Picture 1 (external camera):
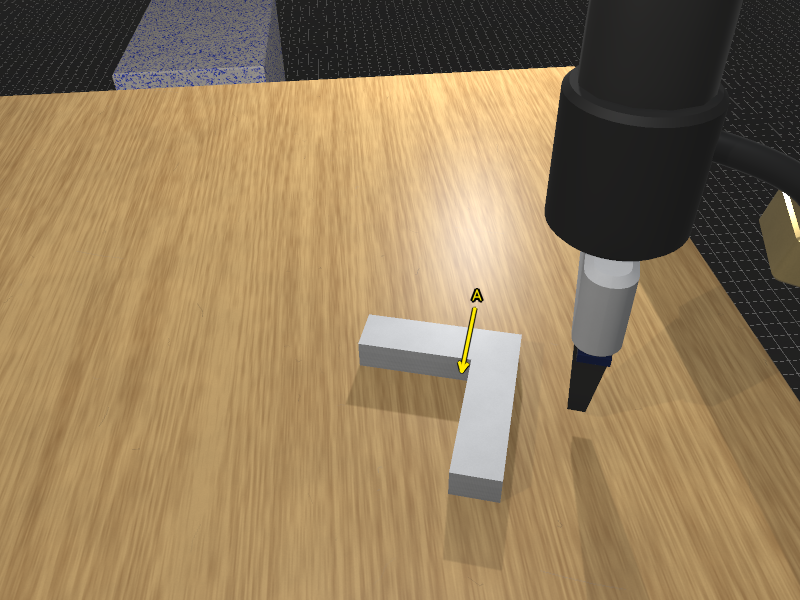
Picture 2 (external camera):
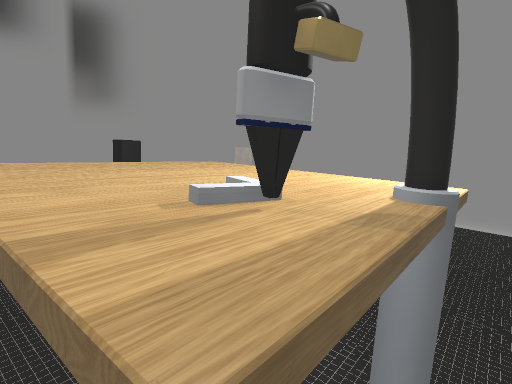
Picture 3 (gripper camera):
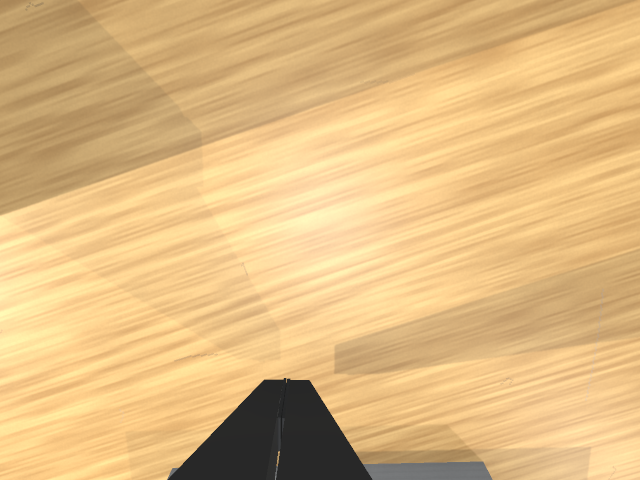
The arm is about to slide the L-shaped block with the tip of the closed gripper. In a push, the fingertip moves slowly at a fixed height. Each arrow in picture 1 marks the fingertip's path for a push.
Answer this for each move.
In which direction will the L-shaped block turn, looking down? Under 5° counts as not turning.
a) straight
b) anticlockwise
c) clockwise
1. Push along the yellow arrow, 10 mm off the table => a
